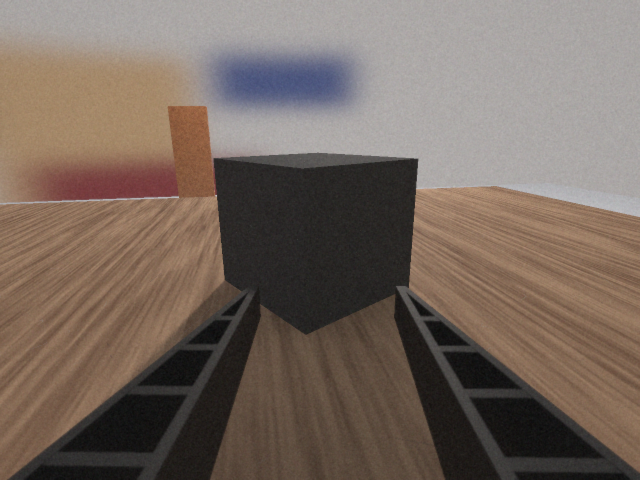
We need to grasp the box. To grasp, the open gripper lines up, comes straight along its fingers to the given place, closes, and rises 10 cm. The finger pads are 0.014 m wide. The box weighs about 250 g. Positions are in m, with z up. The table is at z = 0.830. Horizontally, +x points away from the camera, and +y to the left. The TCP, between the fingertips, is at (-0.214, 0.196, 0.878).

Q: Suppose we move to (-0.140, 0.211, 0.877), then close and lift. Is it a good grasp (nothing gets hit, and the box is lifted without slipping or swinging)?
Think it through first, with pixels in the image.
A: Open fingertips: (254, 245) and (343, 245)
Their height above the table: 0.047 m
Way in: a finger hits the box at (344, 257).
Answer: No
